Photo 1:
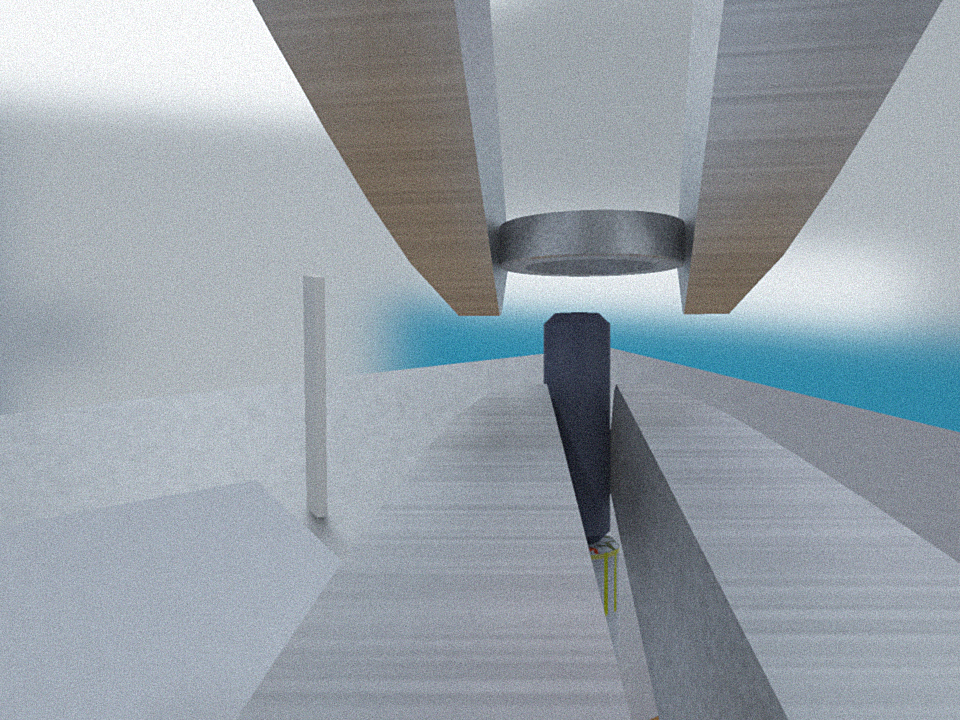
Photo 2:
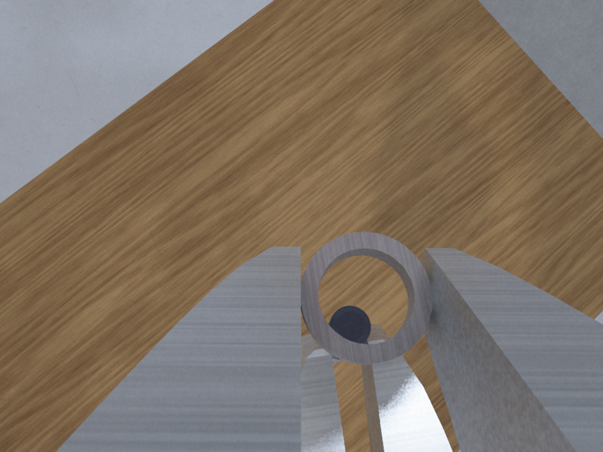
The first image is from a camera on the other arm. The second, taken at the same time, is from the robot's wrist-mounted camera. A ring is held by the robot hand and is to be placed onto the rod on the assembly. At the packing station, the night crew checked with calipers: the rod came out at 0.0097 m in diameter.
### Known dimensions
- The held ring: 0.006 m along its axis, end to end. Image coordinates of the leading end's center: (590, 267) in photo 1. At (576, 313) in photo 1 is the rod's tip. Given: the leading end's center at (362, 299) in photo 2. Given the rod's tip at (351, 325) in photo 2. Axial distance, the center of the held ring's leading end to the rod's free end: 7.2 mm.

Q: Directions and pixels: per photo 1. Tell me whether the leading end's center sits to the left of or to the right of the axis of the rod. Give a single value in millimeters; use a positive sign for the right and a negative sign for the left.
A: 2

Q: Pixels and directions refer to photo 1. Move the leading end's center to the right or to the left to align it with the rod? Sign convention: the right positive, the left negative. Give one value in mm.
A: -2

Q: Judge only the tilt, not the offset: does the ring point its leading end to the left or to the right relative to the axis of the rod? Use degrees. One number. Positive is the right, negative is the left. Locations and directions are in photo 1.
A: 0.0

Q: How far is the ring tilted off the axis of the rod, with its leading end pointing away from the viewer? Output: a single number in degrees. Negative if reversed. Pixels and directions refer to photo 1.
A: 0.0

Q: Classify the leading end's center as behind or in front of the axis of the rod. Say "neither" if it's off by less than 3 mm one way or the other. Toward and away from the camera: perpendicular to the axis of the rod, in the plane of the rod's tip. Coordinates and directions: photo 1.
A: Behind

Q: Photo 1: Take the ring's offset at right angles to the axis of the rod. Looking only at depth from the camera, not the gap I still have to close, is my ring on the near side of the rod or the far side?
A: It's on the far side.
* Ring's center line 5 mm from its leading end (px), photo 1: (590, 234)
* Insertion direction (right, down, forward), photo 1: [0.00, 1.00, 0.01]
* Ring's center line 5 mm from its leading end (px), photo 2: (365, 295)
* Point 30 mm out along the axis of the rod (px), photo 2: (369, 305)
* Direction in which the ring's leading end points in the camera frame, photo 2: [-0.01, 0.31, 0.95]
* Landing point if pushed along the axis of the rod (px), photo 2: (358, 304)
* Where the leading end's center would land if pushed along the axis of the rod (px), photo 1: (590, 315)
